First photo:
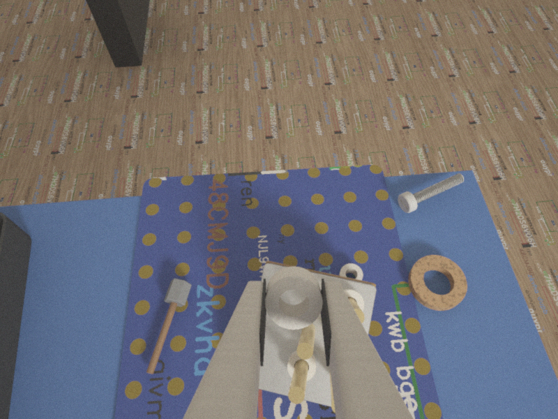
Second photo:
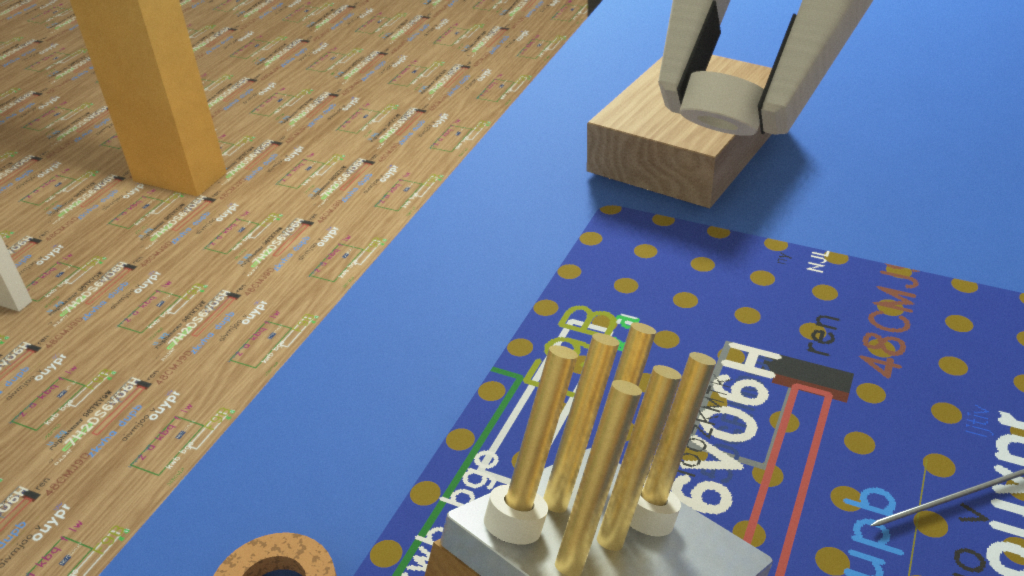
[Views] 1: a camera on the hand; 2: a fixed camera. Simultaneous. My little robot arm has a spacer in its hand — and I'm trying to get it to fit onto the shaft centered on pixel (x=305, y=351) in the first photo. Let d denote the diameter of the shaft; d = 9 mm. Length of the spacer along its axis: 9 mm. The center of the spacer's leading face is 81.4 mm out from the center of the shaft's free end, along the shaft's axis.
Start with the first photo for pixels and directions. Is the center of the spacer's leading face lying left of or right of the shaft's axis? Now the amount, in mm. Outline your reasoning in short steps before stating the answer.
Leading end at (293, 291), shaft at (305, 351)
Gap along the axis ≈ 81.4 mm
Pushed straight on, it lands at (303, 277)
Its miss has a component of 0.8 px left
Scale that way ≈ 1.82 px/mm
Offset = 0.8 / 1.82 = 0.4 mm
So: left, 0.4 mm
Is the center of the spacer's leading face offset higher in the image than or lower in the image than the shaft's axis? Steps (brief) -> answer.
Leading end at (293, 291), shaft at (305, 351)
Gap along the axis ≈ 81.4 mm
Pushed straight on, it lands at (303, 277)
Its miss has a component of 73.6 px up in the image
Scale that way ≈ 1.86 px/mm
Offset = 73.6 / 1.86 = 39.6 mm
So: higher
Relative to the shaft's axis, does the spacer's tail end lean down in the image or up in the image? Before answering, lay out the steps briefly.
Leading end at (293, 291)
10 mm back along its center line: (293, 303)
If it were straight, that would be at (291, 294)
The difference has a component of 9.4 px down in the image
At about 3.05 px/mm, that's 9.4 / 3.05 = 3.1 mm
Its tail end leans asin(3.1 / 10) = 18° that way, so its leading end points up in the image
So: down
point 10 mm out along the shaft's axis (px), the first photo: (304, 355)
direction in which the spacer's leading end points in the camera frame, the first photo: [0.00, -0.21, 0.98]
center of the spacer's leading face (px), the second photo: (717, 122)
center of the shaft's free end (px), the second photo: (667, 372)
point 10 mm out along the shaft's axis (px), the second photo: (677, 343)
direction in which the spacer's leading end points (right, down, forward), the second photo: [-0.30, 0.95, 0.01]
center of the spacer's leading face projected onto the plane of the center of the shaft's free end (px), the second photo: (622, 412)
